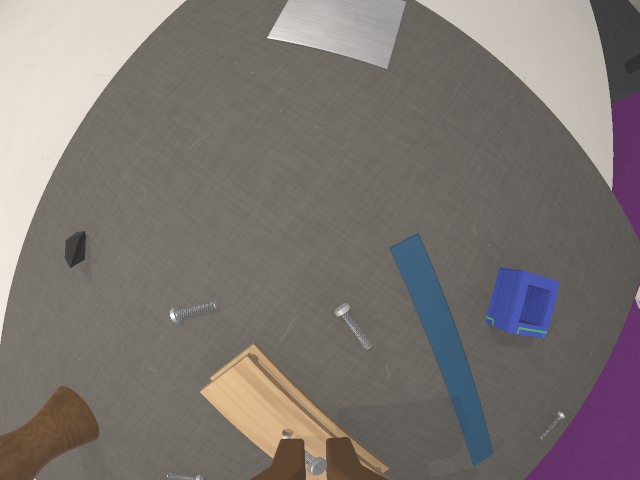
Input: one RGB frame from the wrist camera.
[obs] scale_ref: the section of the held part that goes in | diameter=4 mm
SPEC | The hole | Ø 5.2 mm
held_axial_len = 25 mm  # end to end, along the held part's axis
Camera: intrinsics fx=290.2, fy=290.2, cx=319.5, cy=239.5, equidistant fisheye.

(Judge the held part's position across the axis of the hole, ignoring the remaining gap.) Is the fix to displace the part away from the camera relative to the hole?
Yes
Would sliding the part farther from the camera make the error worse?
No
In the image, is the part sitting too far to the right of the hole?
No
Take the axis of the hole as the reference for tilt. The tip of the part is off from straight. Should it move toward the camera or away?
toward
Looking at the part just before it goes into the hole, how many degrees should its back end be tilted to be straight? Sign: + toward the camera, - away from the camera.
-9°
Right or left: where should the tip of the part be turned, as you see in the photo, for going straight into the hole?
right
